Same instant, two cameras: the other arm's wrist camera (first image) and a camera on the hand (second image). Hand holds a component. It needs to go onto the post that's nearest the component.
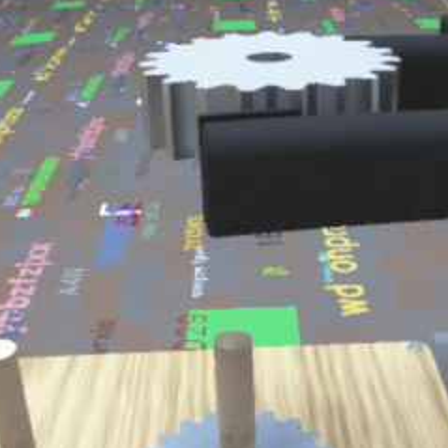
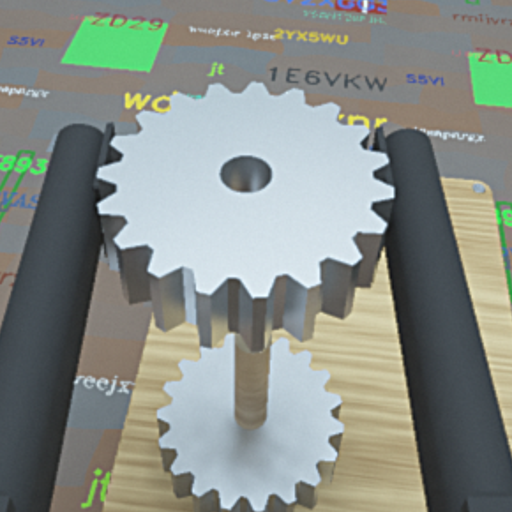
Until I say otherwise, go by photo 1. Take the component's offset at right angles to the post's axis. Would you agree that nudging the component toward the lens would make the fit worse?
Yes

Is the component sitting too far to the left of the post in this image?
No

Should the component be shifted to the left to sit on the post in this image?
Yes
